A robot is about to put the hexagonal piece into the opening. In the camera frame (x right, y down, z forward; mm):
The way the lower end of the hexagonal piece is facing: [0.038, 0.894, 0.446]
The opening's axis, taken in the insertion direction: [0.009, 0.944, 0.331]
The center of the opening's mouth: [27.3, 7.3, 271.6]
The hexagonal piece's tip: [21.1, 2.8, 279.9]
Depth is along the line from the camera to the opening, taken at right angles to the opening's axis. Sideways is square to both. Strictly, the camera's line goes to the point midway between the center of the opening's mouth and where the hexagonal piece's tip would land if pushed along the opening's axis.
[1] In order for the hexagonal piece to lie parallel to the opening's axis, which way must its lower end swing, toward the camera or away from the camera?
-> toward
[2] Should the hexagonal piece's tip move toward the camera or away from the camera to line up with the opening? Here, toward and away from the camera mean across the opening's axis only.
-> toward
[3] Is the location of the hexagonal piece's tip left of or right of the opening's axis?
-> left
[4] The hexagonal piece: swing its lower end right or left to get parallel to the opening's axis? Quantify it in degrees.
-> left, 1.0 degrees
